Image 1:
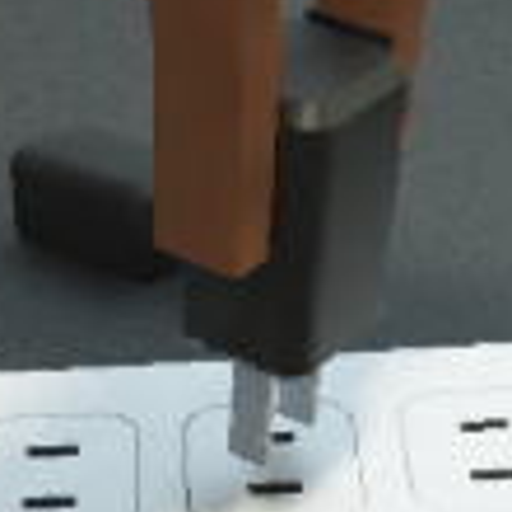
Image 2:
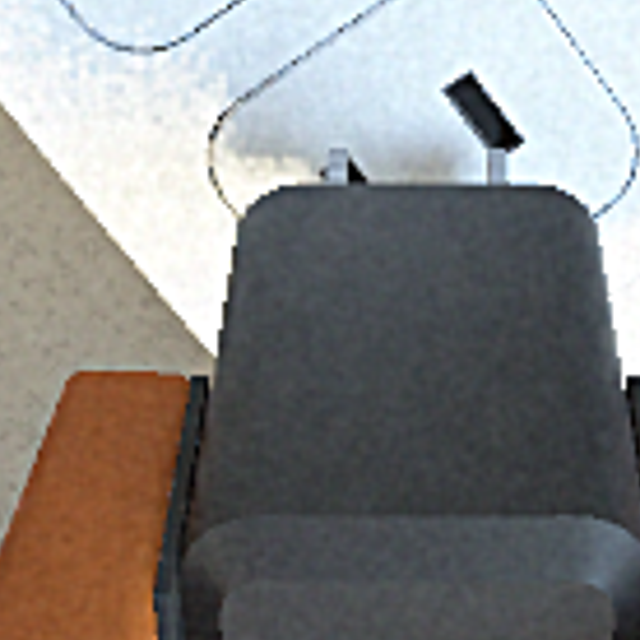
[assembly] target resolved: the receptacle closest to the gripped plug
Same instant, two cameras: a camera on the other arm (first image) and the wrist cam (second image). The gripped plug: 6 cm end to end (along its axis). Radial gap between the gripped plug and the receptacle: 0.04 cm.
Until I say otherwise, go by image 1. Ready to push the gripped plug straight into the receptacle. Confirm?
No. Tilt the gripped plug's rear end 5 deg left, pivoting on its tip. Turn it 37 deg counterclockwise, as seen from its rear end. Then guide it straight in.
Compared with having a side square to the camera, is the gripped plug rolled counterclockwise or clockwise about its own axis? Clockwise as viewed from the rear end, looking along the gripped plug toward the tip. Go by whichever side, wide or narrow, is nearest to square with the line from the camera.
Clockwise
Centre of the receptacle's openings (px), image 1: (272, 462)
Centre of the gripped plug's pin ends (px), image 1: (272, 439)
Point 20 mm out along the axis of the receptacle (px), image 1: (268, 347)
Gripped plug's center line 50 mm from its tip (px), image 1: (297, 131)
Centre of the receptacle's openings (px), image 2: (421, 157)
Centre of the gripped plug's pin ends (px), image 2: (417, 181)
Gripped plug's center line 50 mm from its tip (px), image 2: (417, 580)
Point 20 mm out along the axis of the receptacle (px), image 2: (410, 262)
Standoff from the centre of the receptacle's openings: 4.3 mm
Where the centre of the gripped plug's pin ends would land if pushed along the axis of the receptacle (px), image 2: (419, 160)
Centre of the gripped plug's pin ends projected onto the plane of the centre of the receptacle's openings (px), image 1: (273, 463)
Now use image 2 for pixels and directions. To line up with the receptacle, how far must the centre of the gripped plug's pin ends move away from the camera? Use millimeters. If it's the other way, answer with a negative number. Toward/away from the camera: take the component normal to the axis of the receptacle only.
-0.3
